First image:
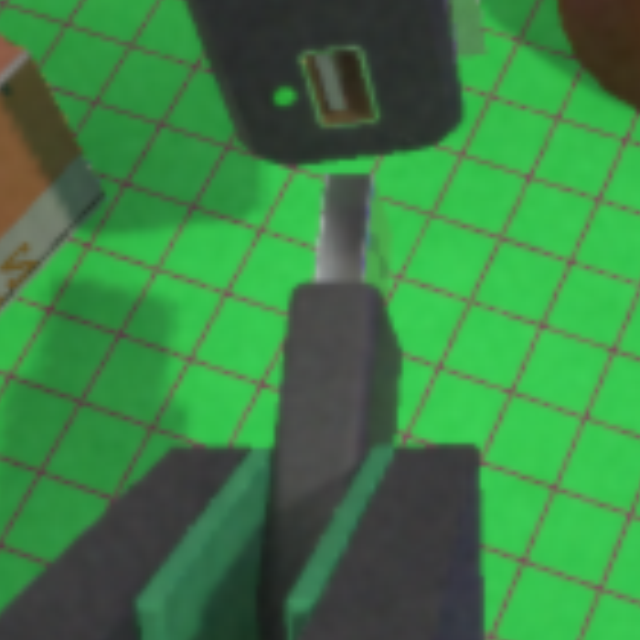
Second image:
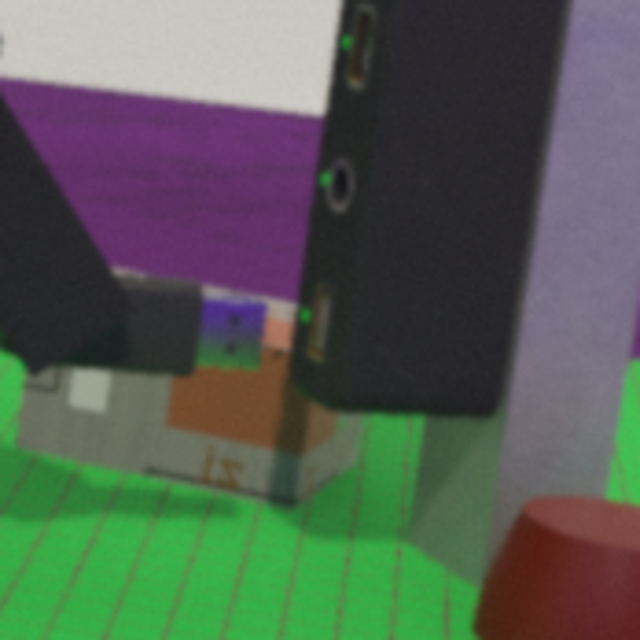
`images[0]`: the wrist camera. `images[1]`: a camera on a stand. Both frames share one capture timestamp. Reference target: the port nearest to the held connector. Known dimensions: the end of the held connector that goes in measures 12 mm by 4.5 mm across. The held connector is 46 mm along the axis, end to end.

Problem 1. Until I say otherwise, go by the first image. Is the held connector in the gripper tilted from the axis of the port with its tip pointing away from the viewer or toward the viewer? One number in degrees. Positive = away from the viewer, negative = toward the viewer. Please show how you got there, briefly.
If it were straight, the held connector would be seen about 60° from end-on
It's seen about 62° from end-on
Its back end leans 62 - 60 = 2° away from the viewer, so its tip points toward the viewer
=> -2

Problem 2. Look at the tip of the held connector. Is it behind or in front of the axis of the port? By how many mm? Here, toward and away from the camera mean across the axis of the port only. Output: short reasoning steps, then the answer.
The first image: tip at (359, 203), port at (340, 88)
The second image: tip at (260, 334), port at (319, 322)
Let g be the gap along the axis, d the offset away from the first image's camera, and s the offset to the right in the first image
s ≈ 0.9 mm
In the first image it looks 10.9 mm out along the axis: 0.83 g + 0.56 d = 10.9
In the second image it looks 2.6 mm across the axis (down is positive): 0.95 d + 0.31 s = 2.6
Solving: g = 11.5 mm, d = 2.4 mm
=> behind, 2.4 mm

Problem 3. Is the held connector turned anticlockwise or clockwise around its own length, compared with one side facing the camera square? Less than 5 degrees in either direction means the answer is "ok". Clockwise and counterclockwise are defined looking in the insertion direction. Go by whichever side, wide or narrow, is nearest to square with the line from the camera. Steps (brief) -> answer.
Across its tip, its midline runs from (335, 203) to (383, 203)
Square to the camera, that would run from (335, 201) to (384, 205)
So it's rolled about 12° anticlockwise
=> anticlockwise

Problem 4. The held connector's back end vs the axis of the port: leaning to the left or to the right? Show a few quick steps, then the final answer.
Tip at (359, 203)
30 mm back along its center line: (331, 507)
If it were straight, that would be at (386, 502)
The difference has a component of 55.4 px to the left
At about 11.85 px/mm, that's 55.4 / 11.85 = 4.7 mm
Its back end leans asin(4.7 / 30) = 9° that way, so its tip points to the right
=> left

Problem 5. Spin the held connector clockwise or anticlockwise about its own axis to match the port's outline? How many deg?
clockwise, 1 degree

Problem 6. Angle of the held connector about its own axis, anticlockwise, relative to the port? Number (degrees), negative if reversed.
+1
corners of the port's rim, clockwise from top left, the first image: (302, 54), (357, 48), (375, 119), (324, 126)
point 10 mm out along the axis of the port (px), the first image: (348, 177)
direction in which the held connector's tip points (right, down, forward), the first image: [-0.01, -0.88, 0.47]
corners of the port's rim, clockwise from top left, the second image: (318, 284), (331, 290), (321, 360), (308, 353)
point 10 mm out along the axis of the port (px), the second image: (268, 319)
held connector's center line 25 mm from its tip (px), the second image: (122, 322)
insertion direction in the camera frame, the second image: [0.95, 0.06, 0.31]
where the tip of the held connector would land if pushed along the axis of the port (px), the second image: (319, 337)
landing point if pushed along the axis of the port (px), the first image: (350, 101)
